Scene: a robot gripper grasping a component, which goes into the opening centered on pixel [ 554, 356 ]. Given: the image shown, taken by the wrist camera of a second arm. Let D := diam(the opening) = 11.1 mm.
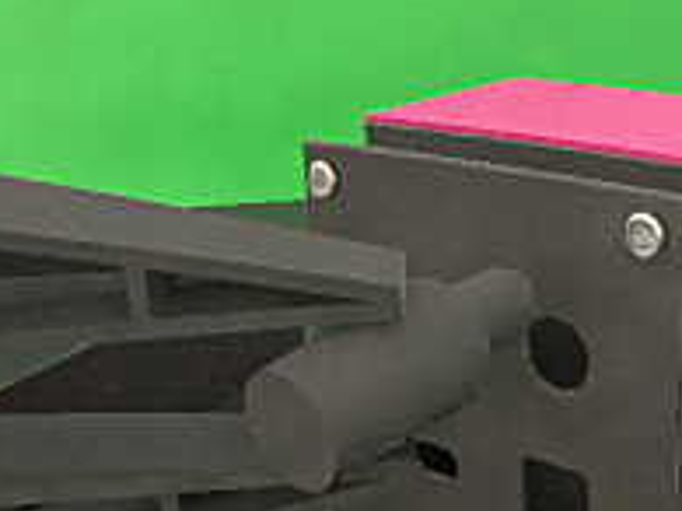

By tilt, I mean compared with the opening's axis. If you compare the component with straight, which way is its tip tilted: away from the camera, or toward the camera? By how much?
Toward the camera, 5.6 degrees
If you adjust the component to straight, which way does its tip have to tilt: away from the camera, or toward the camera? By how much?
Away from the camera, 5.6 degrees
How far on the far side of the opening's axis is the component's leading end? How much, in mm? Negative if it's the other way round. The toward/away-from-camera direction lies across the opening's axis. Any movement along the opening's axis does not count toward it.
-6.1
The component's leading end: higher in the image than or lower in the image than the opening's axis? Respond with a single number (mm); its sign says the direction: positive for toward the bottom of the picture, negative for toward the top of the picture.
-9.6
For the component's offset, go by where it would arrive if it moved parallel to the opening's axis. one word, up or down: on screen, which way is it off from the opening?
up
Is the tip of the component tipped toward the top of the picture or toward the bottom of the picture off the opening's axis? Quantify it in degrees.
4.2° up
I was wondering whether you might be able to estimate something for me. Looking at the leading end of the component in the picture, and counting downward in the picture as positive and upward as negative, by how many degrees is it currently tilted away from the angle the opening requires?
-4.2°
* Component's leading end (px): [514, 297]
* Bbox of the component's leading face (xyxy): [491, 269, 537, 324]
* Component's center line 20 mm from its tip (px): [409, 359]
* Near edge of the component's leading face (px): [532, 287]
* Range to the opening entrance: 17.3 cm
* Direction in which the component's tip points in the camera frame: [0.65, -0.47, 0.59]
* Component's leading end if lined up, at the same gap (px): [515, 377]
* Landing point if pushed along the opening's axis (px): [554, 279]
